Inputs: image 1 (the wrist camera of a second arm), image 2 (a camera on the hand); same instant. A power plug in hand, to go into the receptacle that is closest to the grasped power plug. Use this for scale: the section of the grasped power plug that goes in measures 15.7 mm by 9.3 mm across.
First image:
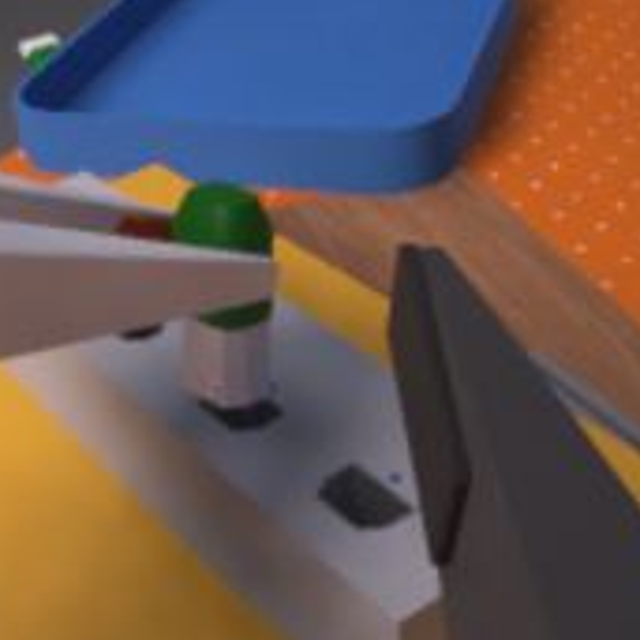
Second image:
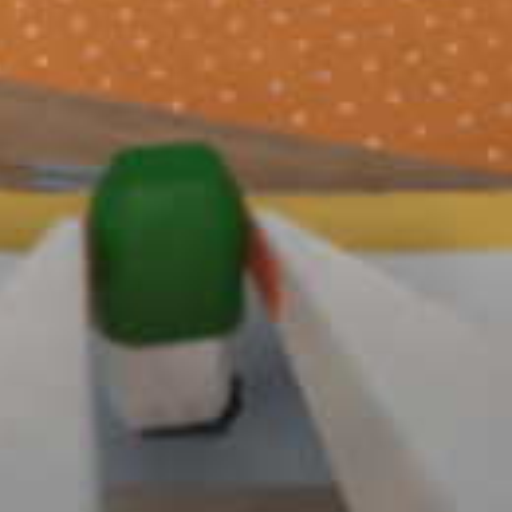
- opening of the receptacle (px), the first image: (239, 404)
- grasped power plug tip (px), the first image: (221, 389)
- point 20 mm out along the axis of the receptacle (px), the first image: (227, 315)
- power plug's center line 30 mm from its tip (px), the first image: (222, 238)
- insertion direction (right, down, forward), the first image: [0.12, 0.83, 0.55]
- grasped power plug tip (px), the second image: (170, 401)
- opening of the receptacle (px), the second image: (184, 402)
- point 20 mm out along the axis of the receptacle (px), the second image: (195, 313)
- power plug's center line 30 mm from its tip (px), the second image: (168, 223)
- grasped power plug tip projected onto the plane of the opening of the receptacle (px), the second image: (169, 414)
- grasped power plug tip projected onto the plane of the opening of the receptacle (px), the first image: (223, 404)
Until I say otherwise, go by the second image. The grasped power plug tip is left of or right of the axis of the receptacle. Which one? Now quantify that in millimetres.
left, 2.0 mm
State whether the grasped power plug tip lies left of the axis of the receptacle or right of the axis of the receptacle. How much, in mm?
left, 2.0 mm
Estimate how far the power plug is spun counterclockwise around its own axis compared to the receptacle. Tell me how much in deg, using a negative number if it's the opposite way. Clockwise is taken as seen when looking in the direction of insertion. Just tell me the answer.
7
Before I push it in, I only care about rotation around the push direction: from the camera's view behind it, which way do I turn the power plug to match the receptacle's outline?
Clockwise
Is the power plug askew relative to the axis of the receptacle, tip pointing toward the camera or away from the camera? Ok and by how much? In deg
toward, 10°
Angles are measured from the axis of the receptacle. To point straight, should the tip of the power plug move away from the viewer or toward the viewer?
away
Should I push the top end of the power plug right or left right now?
Right
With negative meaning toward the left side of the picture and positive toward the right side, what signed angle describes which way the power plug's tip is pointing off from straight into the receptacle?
+4°
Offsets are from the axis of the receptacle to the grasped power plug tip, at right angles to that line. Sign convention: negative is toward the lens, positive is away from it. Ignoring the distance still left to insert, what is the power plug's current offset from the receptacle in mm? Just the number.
-2.3
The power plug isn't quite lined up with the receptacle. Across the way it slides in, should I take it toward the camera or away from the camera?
away
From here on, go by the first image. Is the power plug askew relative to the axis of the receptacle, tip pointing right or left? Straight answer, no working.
left
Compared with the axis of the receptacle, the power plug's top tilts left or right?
right
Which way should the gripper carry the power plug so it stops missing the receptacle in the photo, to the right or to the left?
It should carry it to the right.
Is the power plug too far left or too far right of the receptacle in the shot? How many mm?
Left, 2.9 mm
